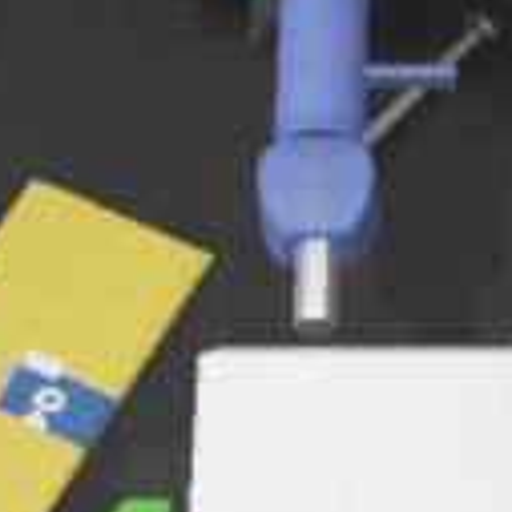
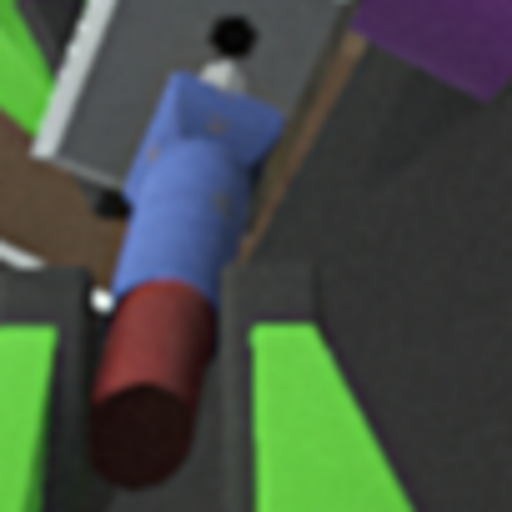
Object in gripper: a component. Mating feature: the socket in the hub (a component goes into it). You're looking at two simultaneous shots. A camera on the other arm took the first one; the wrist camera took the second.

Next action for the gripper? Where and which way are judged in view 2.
It's lined up and straight, so slide it straight in.
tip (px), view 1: (314, 326)
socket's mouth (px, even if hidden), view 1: (313, 411)
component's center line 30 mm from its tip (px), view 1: (323, 45)
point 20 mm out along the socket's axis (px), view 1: (319, 210)
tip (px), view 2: (222, 81)
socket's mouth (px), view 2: (233, 37)
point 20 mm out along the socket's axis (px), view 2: (206, 152)
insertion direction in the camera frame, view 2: [0.14, -0.55, 0.83]
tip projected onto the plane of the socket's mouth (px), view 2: (233, 37)
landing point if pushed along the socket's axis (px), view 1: (312, 411)
